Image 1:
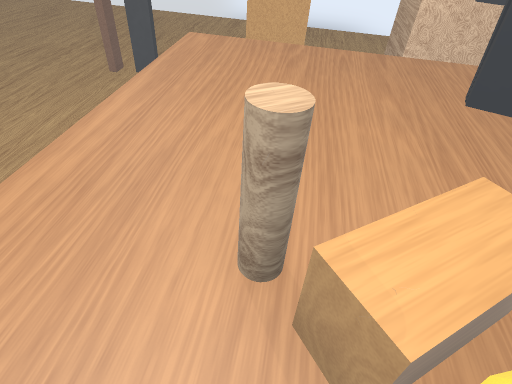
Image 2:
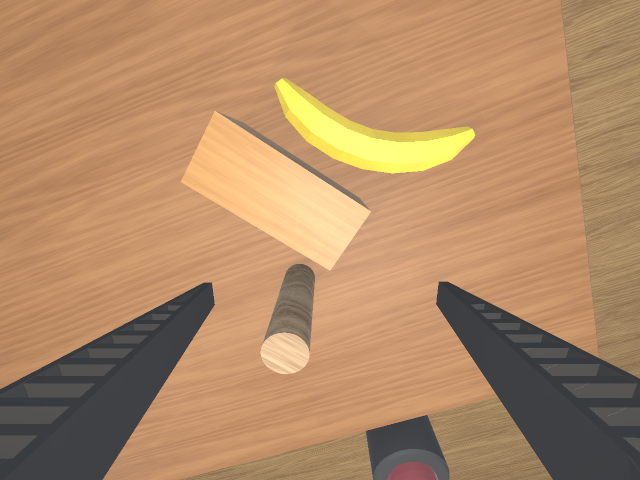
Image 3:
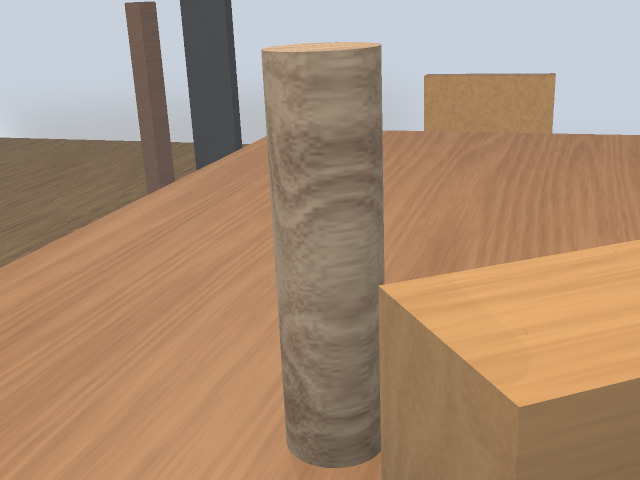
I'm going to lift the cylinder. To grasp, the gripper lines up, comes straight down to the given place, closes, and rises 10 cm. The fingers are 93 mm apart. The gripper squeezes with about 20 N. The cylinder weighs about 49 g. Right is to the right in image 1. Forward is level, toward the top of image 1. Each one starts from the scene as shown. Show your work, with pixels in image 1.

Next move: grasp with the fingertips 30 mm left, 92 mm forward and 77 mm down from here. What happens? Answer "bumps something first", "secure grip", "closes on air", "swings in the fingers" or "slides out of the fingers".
Open fingertips: (252, 164) and (317, 99)
Their height above the table: 79 mm
Way in: a finger hits the cylinder at (244, 95).
Answer: bumps something first

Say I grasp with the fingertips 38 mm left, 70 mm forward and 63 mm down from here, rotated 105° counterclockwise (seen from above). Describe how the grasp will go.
Open fingertips: (197, 107) and (374, 139)
Their height above the table: 92 mm
Way in: clear.
The fingers overlap it by 22 mm from their tips.
They meet a corner or a slope.
That's too steep for friction to hold.
Answer: It slips out as the fingers close.
